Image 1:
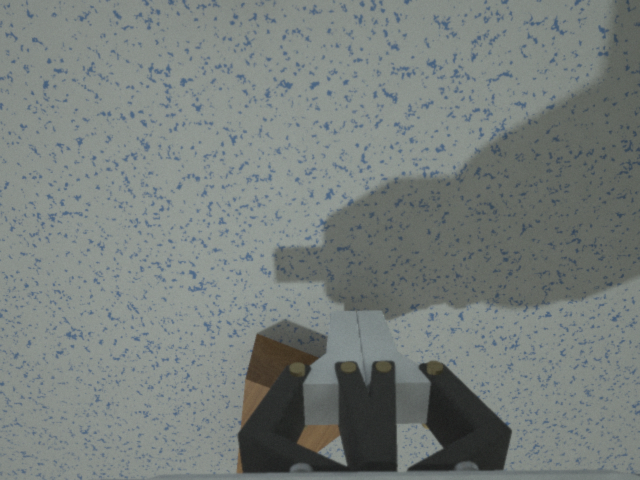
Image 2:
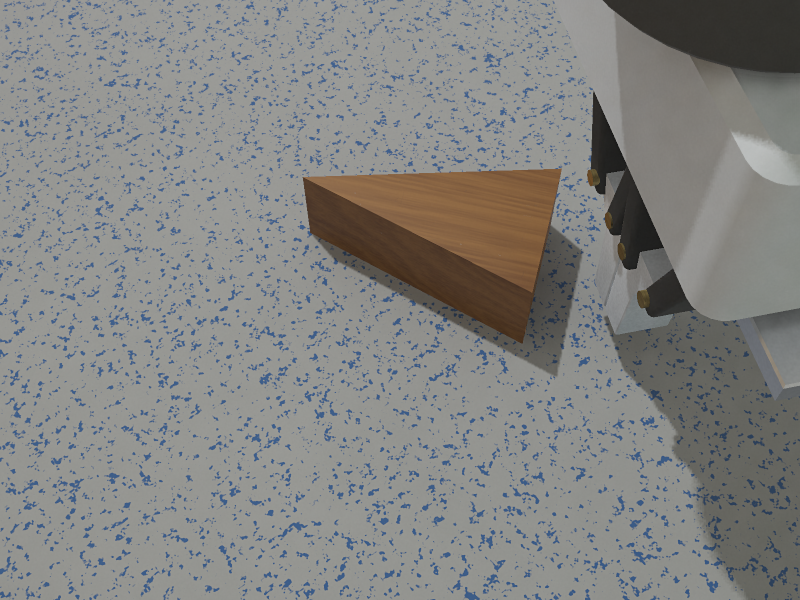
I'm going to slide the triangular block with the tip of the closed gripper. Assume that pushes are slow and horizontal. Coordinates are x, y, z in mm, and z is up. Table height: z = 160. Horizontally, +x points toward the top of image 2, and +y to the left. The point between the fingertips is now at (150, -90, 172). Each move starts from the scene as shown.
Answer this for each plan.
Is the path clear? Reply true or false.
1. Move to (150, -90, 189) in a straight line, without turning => true
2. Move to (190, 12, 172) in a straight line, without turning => false
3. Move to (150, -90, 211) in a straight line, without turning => true
